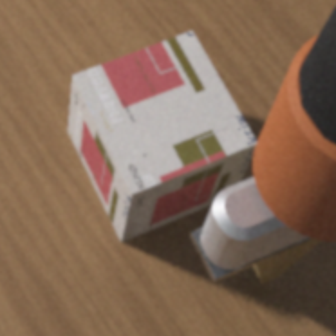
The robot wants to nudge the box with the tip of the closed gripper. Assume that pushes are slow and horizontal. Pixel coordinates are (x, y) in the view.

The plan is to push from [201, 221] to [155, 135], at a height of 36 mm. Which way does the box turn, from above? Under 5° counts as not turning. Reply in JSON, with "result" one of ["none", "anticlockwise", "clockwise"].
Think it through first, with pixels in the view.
In the view, it goes mostly up.
The center of mass is at [156, 136].
The push's line passes through the center of mass.
Pushing up, through the center of mass, slides it with almost no turn.
Answer: {"result": "none"}
